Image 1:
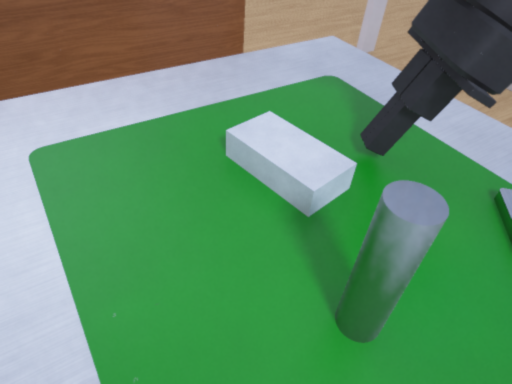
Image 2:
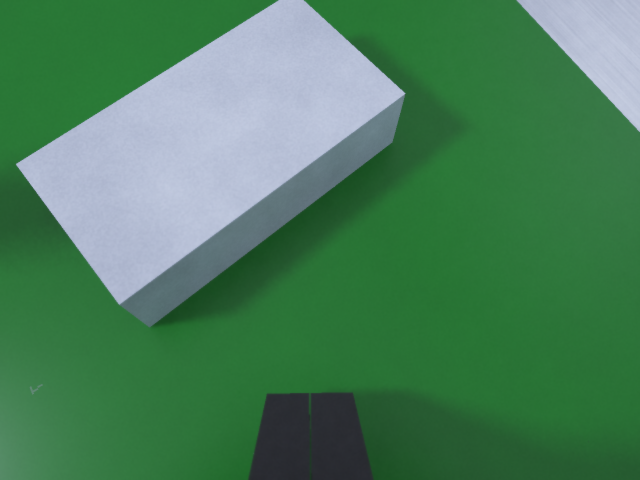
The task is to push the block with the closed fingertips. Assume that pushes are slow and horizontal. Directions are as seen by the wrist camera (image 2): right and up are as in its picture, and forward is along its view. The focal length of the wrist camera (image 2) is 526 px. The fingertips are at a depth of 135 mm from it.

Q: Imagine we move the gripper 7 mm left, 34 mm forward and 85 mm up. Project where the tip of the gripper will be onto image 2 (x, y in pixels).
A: (290, 125)

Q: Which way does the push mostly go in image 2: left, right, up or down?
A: up

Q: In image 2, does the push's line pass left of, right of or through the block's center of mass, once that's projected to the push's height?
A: Right of it

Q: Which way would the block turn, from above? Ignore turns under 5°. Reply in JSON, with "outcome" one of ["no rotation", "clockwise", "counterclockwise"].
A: {"outcome": "counterclockwise"}

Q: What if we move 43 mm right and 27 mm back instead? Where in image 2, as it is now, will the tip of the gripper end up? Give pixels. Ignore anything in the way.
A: (519, 476)
